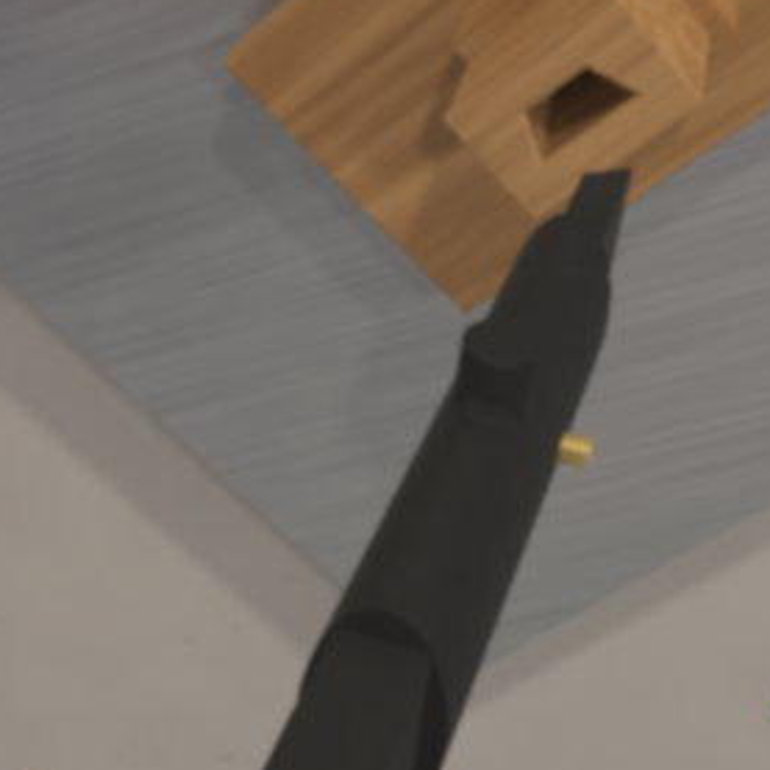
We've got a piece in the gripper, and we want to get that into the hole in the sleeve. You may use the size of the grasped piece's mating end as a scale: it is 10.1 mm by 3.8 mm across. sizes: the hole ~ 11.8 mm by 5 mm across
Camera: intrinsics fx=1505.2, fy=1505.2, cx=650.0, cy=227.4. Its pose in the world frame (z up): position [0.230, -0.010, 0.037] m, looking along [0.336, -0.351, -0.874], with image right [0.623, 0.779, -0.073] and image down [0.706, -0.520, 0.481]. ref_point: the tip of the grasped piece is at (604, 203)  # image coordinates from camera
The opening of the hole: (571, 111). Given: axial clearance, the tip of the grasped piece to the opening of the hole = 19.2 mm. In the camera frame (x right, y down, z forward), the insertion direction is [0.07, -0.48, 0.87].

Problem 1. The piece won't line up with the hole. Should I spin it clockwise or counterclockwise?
Spin it 40.2° clockwise.

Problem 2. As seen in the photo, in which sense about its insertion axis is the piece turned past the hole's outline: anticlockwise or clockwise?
anticlockwise

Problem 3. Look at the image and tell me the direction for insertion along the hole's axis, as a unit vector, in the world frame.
[0.00, 0.00, -1.00]

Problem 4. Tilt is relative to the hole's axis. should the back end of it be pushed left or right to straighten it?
right

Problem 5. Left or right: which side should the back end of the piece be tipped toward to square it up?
Right

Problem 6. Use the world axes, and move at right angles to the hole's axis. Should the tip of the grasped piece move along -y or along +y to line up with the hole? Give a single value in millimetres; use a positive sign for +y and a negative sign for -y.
-4

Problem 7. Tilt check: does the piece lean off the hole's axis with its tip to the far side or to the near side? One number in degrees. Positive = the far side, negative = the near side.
-2.1

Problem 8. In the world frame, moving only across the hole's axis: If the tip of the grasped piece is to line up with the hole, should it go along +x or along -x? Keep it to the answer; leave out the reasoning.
-x

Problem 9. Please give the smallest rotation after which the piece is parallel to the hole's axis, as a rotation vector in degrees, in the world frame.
[-5, 3, 0]

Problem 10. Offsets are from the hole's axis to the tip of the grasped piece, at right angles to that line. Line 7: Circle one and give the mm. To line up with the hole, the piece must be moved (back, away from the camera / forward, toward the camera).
Back, away from the camera, 2 mm

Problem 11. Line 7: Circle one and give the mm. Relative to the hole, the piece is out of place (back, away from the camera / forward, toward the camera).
Forward, toward the camera, 2 mm
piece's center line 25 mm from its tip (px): (528, 374)
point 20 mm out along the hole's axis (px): (542, 211)
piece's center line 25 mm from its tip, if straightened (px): (567, 374)
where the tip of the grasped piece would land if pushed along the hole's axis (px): (624, 107)
